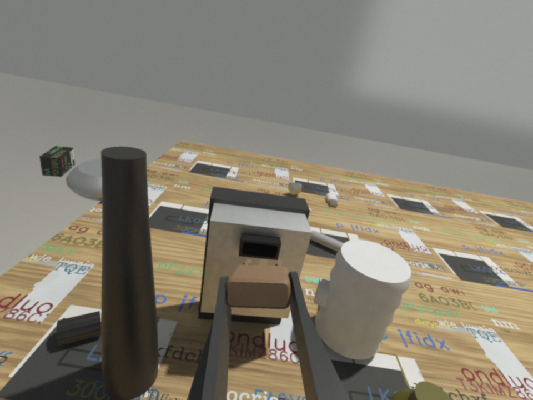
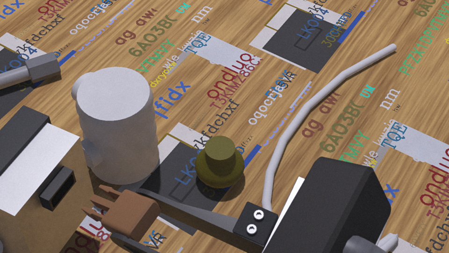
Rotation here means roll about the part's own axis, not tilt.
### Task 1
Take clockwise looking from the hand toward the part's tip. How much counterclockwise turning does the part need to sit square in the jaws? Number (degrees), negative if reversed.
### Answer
4.5
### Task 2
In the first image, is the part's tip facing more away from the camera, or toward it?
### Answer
away
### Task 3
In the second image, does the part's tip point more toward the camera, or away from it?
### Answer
away
